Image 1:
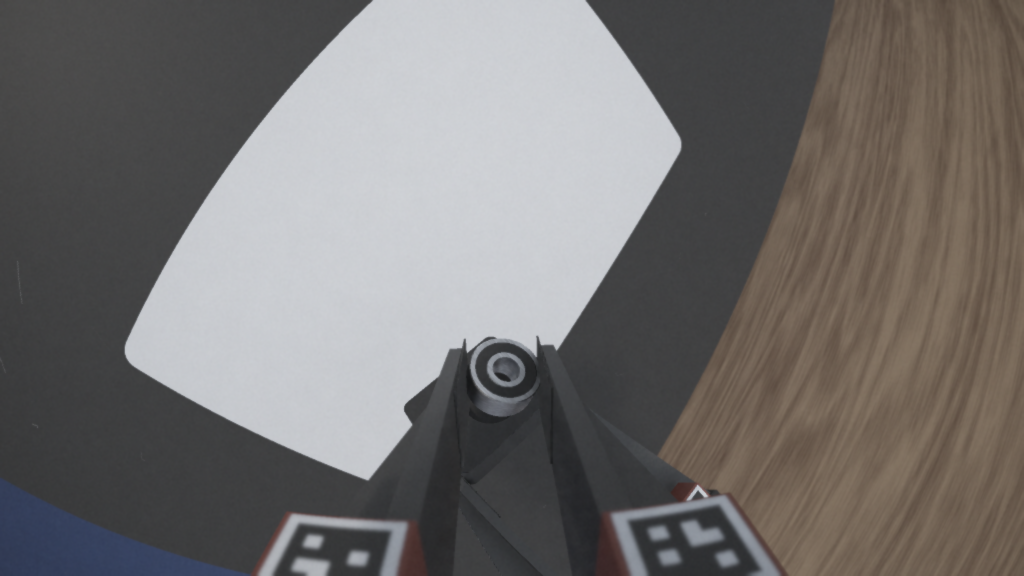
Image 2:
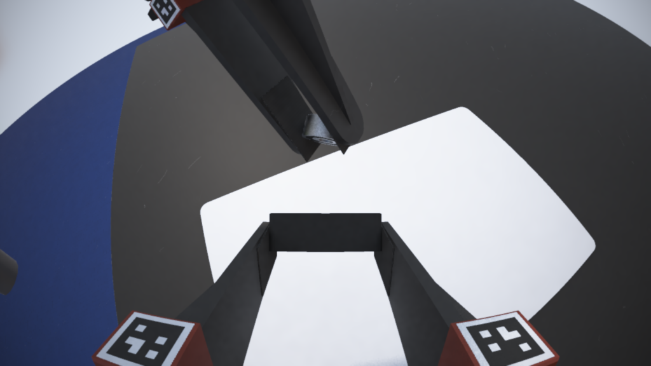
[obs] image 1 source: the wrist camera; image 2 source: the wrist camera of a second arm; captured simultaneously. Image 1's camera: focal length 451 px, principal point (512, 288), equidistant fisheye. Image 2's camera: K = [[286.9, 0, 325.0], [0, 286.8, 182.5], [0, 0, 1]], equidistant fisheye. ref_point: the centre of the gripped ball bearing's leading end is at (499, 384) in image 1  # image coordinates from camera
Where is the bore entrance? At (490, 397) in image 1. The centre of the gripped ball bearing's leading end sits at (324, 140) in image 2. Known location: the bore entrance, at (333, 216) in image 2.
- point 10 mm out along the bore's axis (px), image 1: (488, 384)
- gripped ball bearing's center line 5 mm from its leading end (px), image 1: (502, 376)
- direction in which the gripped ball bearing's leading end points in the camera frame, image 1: [-0.24, 0.62, 0.75]
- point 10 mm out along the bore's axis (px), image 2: (333, 195)
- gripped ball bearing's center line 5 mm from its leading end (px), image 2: (327, 130)
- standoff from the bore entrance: 32.6 mm
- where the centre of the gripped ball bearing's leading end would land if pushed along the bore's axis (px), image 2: (324, 213)
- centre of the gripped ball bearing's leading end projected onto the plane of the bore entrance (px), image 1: (505, 425)
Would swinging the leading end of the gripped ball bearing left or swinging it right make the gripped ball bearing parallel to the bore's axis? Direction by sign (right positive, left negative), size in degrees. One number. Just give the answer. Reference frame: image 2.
12
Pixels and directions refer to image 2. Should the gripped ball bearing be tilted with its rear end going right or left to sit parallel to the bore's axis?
left
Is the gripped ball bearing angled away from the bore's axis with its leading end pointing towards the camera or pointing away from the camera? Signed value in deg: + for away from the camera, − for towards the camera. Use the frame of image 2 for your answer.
12
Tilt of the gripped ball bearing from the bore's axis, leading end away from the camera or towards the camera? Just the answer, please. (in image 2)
away
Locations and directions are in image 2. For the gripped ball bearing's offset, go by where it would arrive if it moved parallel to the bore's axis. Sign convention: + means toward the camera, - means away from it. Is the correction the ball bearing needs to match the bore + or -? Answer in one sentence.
The correction is -.
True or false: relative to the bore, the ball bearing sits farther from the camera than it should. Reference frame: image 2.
False
